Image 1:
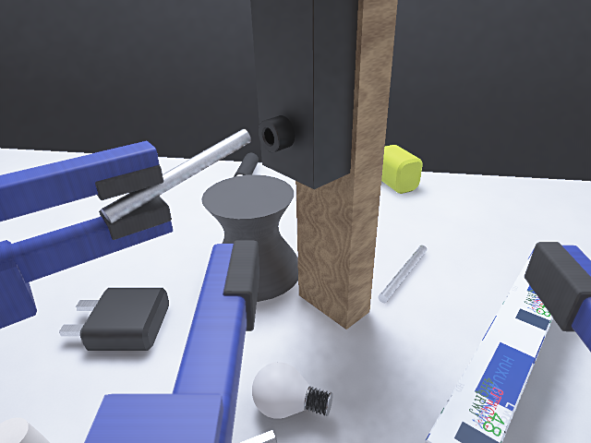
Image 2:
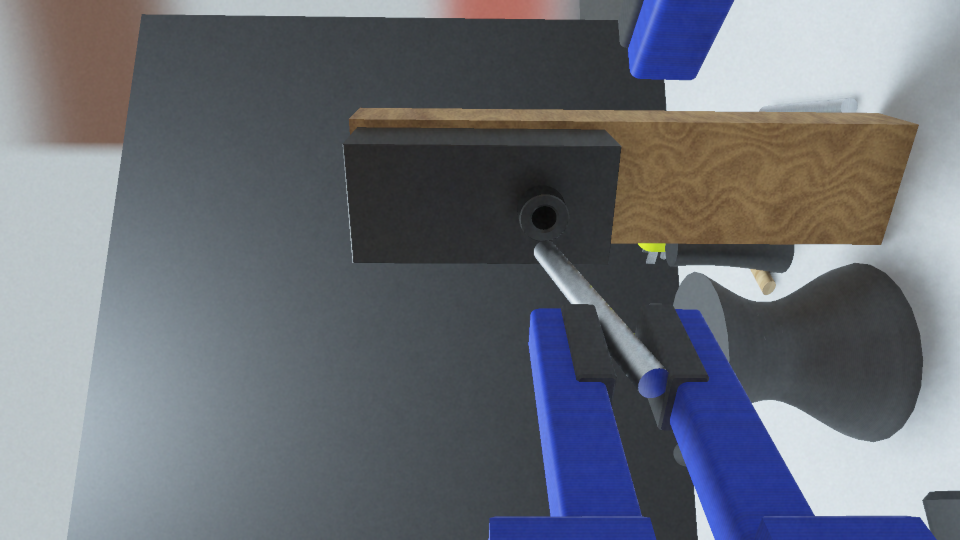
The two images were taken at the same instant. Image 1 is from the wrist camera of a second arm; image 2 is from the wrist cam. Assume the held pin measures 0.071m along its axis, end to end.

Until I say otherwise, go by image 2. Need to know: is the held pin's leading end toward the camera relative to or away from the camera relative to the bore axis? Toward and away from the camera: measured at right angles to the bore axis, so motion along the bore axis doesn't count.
Away

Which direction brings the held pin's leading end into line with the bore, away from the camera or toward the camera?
Toward

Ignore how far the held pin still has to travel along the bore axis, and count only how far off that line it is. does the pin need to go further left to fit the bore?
no

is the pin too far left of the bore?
yes

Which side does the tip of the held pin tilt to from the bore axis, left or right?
Left

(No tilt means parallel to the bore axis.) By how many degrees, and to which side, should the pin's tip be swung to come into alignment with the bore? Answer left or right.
11 degrees, right
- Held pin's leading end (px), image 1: (246, 136)
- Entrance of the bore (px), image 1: (268, 136)
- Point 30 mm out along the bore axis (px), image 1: (213, 155)
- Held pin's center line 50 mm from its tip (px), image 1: (153, 189)
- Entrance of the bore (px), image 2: (544, 218)
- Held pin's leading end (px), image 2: (544, 250)
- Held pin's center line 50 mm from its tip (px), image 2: (611, 331)
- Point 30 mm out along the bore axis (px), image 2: (557, 257)
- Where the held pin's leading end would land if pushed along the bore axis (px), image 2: (542, 242)
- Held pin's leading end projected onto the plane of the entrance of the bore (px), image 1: (257, 132)
